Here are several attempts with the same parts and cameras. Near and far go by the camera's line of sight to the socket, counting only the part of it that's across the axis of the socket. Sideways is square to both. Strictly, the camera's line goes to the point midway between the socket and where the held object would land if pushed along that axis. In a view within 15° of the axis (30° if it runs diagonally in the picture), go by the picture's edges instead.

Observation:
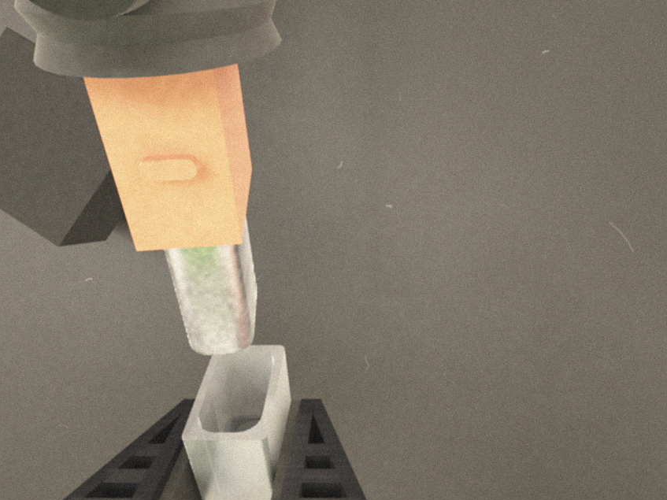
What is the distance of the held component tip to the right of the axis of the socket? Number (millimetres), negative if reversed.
0
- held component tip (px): [226, 318]
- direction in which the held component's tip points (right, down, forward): [0.00, 0.83, 0.56]

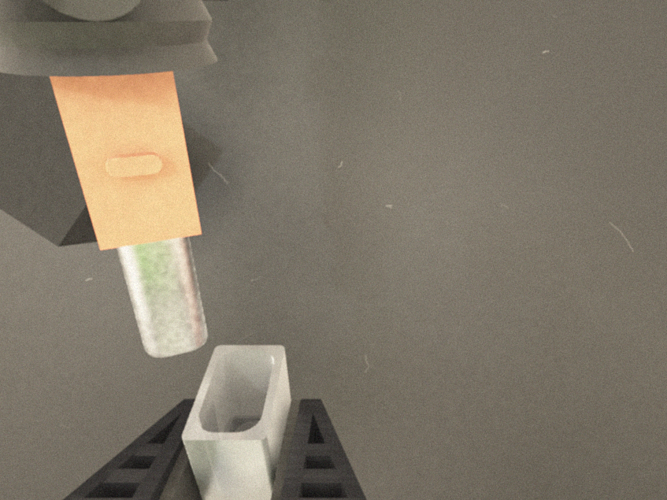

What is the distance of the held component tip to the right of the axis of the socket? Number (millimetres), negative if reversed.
-8
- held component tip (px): [173, 325]
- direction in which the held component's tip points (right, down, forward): [0.00, 0.87, 0.49]

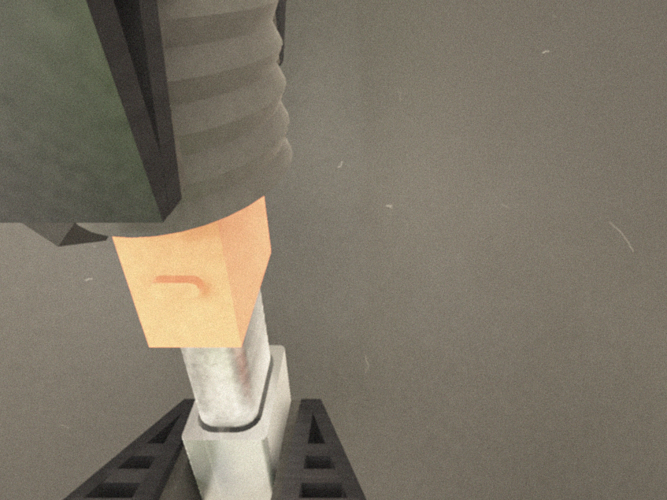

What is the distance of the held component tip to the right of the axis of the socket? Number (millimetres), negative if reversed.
0

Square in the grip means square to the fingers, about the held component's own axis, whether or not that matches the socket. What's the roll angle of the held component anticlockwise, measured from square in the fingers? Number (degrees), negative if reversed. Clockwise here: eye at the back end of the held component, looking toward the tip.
0
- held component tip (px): [238, 387]
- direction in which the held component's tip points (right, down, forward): [0.00, 0.83, 0.56]

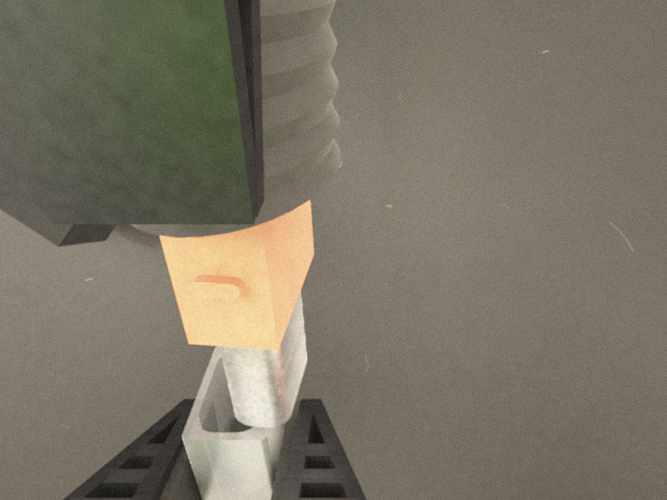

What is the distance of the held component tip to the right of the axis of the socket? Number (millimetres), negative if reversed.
+6

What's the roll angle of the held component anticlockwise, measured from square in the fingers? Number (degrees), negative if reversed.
-6
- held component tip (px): [273, 387]
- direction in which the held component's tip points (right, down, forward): [0.00, 0.83, 0.56]

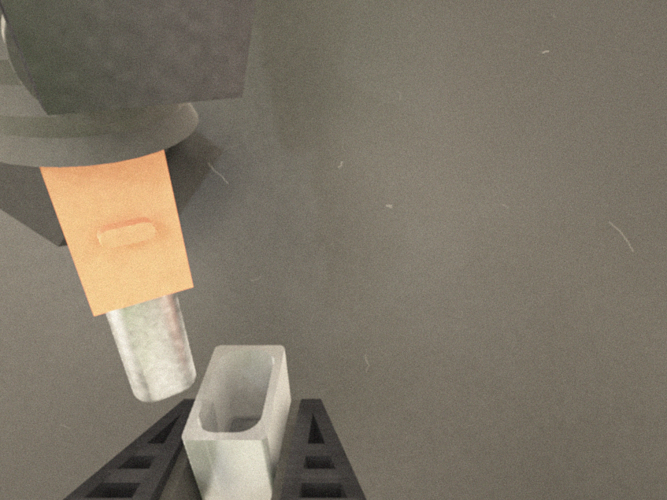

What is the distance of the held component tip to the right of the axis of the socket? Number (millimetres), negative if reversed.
-12
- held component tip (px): [156, 363]
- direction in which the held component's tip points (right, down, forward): [-0.02, 0.84, 0.55]

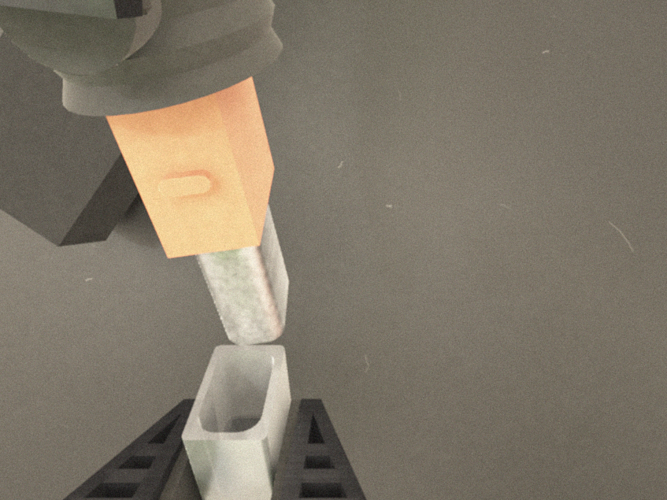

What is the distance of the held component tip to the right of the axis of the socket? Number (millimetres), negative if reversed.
+7
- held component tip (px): [261, 309]
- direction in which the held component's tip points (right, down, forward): [0.12, 0.79, 0.60]

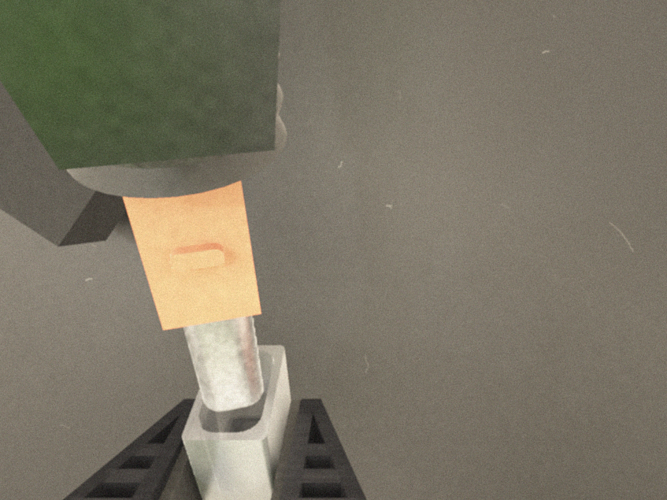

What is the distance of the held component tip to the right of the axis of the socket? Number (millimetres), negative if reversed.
0
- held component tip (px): [232, 371]
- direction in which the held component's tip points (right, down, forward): [0.00, 0.83, 0.56]

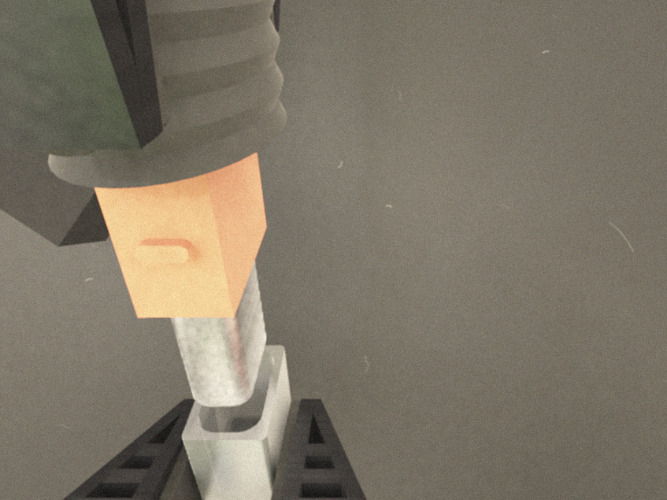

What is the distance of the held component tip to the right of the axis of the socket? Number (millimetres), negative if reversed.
0
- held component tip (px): [232, 367]
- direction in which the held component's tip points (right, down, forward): [0.00, 0.83, 0.56]
